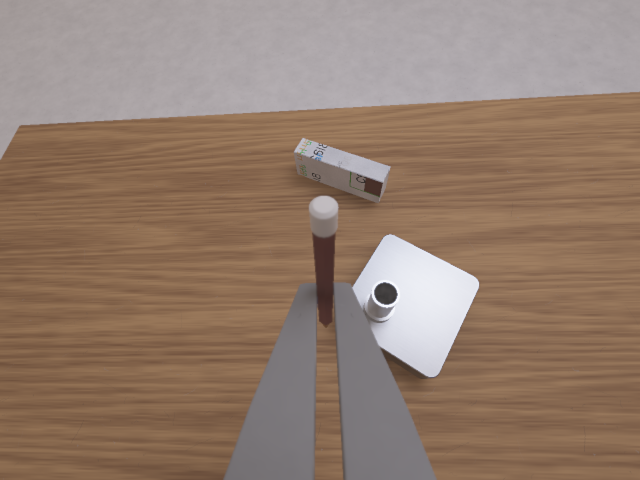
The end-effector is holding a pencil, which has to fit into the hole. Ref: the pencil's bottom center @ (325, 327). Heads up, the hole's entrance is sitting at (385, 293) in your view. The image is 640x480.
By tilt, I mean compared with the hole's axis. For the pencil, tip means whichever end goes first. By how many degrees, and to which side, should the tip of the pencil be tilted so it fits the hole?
2° to the right

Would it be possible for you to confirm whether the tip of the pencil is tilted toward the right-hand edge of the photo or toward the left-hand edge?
It is tilted toward the left-hand edge.

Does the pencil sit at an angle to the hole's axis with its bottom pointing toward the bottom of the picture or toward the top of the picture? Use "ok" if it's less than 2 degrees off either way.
down

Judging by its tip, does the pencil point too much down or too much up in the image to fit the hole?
down

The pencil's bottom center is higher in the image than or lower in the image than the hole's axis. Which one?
lower

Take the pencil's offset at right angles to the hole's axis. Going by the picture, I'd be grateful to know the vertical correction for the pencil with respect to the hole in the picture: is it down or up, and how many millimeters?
Up, 24.0 mm

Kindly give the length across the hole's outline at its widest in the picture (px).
25 px

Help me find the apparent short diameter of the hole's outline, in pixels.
22 px

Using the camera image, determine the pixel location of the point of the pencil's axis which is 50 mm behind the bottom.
(325, 288)

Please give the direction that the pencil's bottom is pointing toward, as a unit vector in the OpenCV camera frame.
[0.04, 0.53, 0.85]

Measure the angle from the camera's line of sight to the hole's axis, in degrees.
18 degrees

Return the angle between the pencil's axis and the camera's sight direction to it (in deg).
16 degrees

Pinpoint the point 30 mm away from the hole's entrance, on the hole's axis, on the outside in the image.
(393, 277)

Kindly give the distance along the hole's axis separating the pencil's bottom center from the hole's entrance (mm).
23.9 mm

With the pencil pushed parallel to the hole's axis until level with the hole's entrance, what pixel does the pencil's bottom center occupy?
(327, 335)

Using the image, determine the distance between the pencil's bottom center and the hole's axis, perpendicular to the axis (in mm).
43.1 mm
